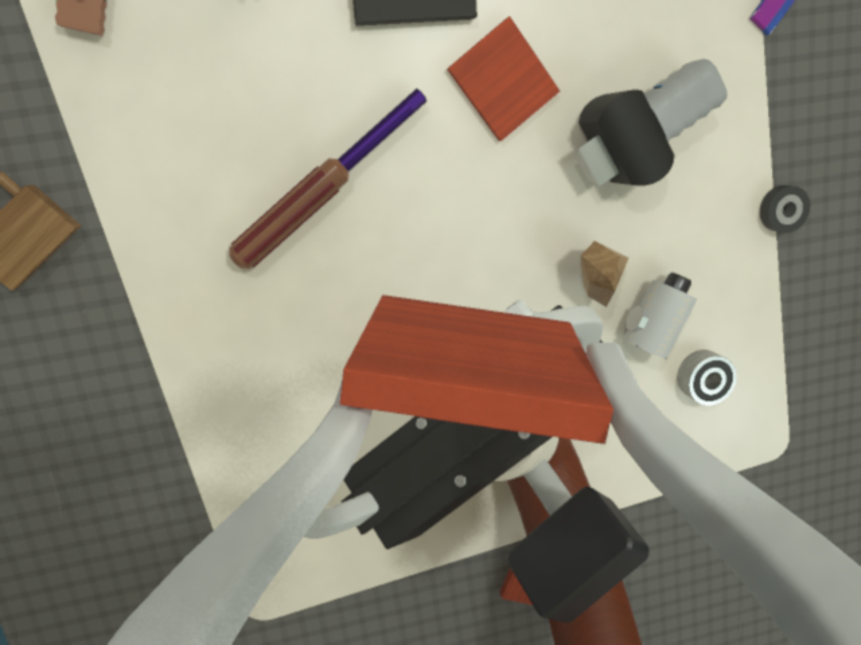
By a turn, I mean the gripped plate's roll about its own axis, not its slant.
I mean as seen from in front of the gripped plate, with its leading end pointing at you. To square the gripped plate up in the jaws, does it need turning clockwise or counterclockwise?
Clockwise

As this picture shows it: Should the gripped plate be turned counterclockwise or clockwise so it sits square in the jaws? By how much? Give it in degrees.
Counterclockwise, 12 degrees

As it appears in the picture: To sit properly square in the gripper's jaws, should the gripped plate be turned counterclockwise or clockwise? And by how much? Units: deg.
Counterclockwise, 12 degrees
